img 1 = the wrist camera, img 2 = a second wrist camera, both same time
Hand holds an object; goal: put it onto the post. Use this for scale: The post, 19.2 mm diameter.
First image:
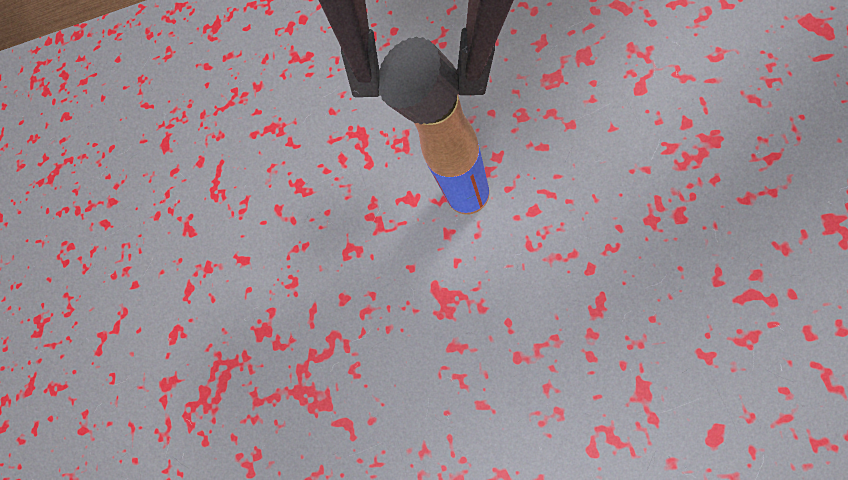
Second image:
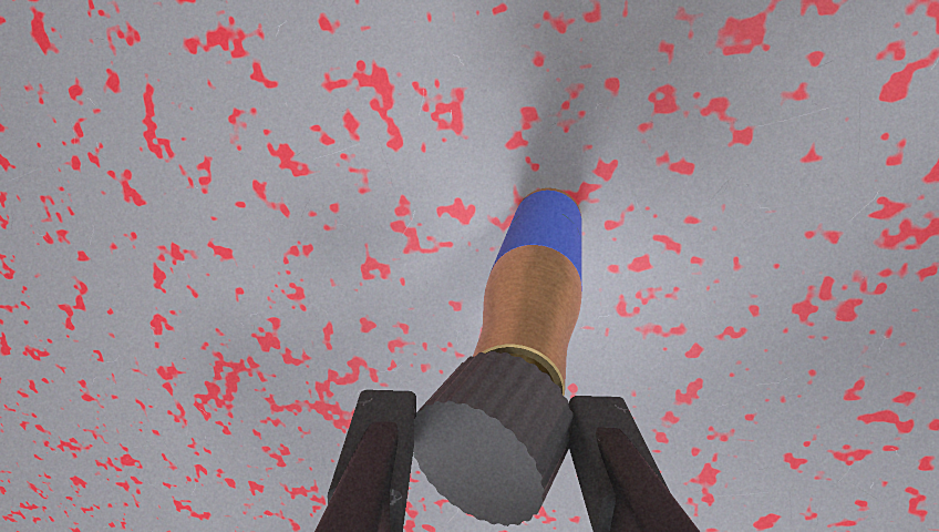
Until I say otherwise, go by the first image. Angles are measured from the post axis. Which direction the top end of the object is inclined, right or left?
It is inclined to the left.
